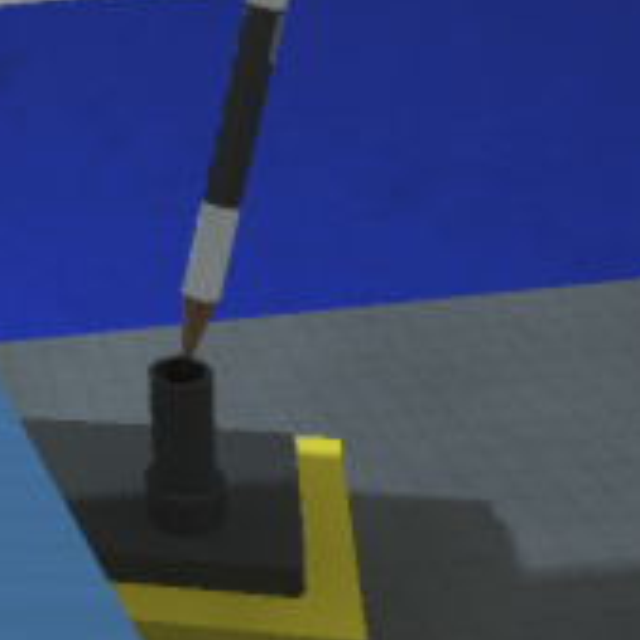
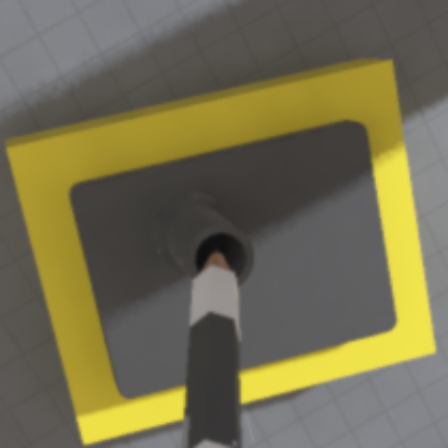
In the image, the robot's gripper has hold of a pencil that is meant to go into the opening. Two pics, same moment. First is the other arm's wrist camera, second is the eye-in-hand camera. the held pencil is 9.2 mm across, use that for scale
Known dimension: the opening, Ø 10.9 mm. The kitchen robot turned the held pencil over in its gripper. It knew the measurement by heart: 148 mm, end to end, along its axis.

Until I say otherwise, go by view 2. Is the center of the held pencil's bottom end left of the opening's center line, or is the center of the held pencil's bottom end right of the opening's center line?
left

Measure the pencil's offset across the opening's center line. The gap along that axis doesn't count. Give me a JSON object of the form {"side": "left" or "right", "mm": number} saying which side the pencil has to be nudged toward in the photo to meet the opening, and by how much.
{"side": "right", "mm": 0.9}

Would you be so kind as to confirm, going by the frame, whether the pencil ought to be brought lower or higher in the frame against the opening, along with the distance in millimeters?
Lower, 1.7 mm

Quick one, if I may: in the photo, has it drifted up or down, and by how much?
Up, 1.7 mm

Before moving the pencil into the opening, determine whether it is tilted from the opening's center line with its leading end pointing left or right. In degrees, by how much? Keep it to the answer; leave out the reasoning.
11° right

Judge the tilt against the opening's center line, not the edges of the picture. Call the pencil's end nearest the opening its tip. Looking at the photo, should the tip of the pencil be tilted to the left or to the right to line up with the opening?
To the left.

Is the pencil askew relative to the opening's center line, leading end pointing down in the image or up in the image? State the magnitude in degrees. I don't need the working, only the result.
10° up

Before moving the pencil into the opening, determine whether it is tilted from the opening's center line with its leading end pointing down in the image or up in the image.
up
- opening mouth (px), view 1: (180, 371)
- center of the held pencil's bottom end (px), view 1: (182, 375)
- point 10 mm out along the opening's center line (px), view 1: (179, 331)
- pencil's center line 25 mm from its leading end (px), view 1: (205, 270)
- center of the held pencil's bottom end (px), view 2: (216, 251)
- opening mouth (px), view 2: (220, 259)
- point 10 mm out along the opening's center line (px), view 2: (230, 268)
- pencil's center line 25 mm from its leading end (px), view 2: (215, 298)
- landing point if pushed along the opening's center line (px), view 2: (216, 250)
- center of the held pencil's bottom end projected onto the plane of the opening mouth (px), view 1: (182, 376)
